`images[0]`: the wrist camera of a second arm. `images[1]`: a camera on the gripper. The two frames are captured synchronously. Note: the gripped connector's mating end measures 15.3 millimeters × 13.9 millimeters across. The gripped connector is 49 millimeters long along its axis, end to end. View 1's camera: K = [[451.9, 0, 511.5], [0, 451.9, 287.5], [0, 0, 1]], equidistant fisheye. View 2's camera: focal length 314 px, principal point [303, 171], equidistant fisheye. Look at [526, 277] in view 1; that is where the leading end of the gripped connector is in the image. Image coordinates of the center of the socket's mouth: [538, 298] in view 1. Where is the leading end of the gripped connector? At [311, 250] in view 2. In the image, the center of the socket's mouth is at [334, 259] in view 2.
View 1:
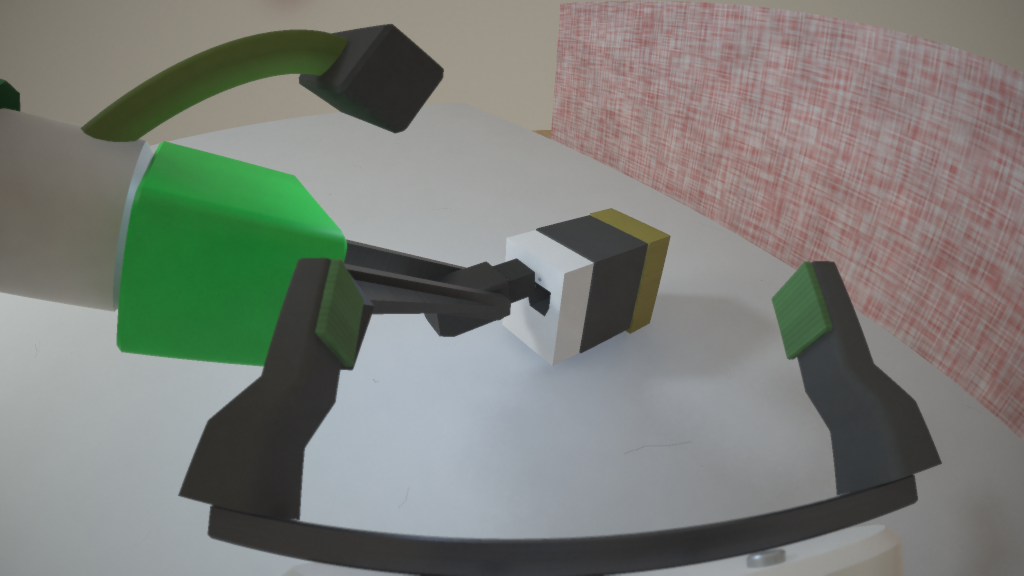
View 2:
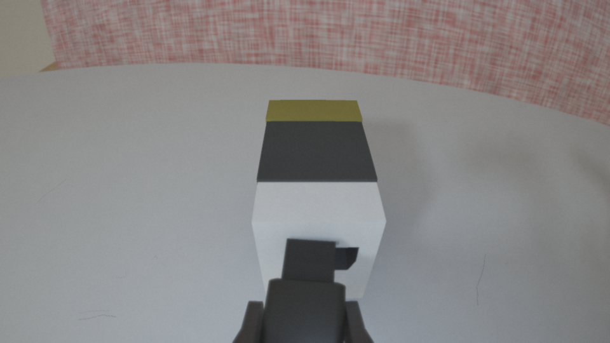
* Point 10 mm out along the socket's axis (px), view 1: [521, 304]
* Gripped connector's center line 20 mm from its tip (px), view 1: [489, 291]
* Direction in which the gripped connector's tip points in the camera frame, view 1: [0.85, -0.31, 0.42]
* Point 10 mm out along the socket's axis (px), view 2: [335, 284]
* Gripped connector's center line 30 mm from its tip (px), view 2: [302, 338]
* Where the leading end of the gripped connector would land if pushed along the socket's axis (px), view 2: [311, 247]
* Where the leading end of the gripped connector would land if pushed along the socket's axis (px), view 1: [528, 276]

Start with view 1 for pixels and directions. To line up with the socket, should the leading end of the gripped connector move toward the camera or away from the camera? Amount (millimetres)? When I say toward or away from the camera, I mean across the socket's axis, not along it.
Toward, 1.8 mm

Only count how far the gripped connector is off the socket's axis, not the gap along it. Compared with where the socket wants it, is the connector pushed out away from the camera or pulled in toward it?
Pushed out

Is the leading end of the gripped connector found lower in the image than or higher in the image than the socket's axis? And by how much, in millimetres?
Higher, 10.9 mm

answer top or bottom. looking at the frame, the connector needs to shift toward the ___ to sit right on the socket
bottom

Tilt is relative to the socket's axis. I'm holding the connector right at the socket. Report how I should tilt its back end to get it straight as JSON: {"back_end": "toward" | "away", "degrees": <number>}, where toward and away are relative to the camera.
{"back_end": "toward", "degrees": 7}

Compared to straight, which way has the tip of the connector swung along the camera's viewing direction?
Toward the camera

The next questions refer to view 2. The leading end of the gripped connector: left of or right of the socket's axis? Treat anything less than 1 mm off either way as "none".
Left

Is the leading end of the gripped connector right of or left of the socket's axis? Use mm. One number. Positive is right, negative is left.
-7.6
